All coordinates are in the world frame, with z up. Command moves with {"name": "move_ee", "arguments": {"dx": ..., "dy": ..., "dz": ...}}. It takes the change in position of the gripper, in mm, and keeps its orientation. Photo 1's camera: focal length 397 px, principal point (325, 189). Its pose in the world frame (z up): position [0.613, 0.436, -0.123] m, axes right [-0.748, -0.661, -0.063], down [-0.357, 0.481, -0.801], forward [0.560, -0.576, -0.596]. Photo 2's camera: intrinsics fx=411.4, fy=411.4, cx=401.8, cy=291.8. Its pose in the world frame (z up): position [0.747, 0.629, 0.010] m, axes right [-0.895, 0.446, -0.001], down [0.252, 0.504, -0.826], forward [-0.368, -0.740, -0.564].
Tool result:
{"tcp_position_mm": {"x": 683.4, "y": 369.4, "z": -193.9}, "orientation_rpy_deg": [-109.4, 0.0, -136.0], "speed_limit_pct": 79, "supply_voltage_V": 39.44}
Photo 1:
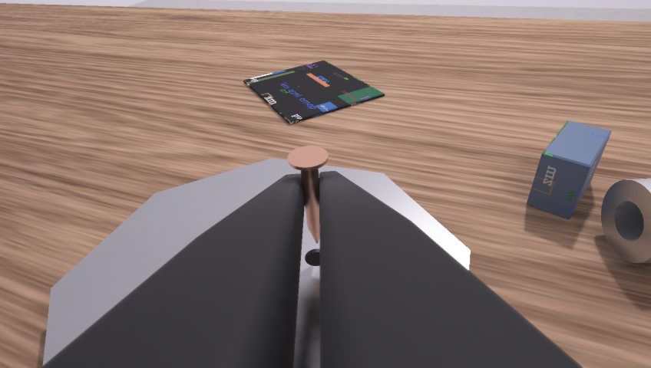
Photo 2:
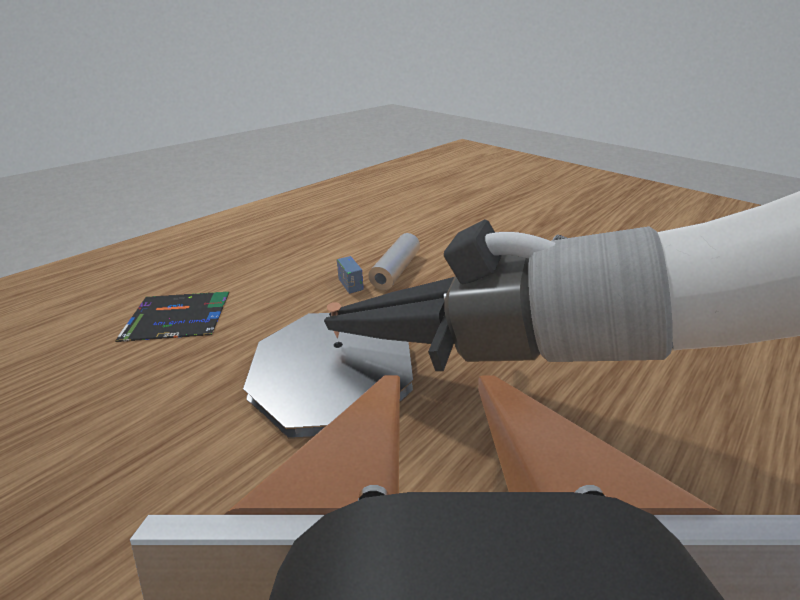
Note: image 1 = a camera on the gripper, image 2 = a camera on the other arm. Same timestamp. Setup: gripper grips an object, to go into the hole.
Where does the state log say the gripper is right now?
{"x": 683.4, "y": 369.4, "z": -193.9}
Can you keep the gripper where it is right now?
{"name": "move_ee", "arguments": {"dx": 0.0, "dy": 0.0, "dz": 0.0}}
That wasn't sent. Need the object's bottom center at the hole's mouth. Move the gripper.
{"name": "move_ee", "arguments": {"dx": 0.3, "dy": 0.6, "dz": -6.4}}
